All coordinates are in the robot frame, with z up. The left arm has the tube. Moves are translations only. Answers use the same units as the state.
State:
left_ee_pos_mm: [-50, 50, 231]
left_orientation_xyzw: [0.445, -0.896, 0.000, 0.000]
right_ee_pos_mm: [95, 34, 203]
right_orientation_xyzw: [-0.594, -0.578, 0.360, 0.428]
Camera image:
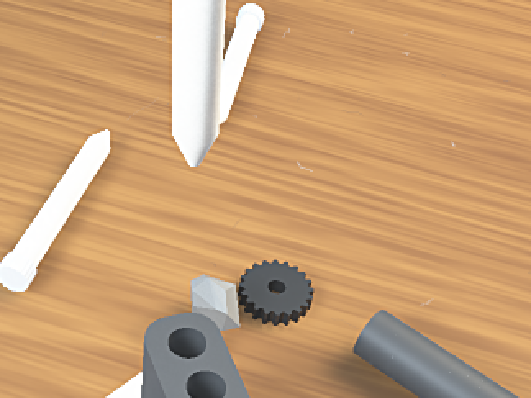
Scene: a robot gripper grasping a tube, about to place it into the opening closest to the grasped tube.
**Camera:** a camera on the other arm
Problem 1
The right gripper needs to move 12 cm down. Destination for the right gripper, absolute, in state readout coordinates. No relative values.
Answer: [95, 34, 83]
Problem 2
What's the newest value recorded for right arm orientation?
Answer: [-0.594, -0.578, 0.360, 0.428]
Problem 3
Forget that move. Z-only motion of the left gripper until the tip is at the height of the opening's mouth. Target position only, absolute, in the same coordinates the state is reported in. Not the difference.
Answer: [-50, 50, 153]
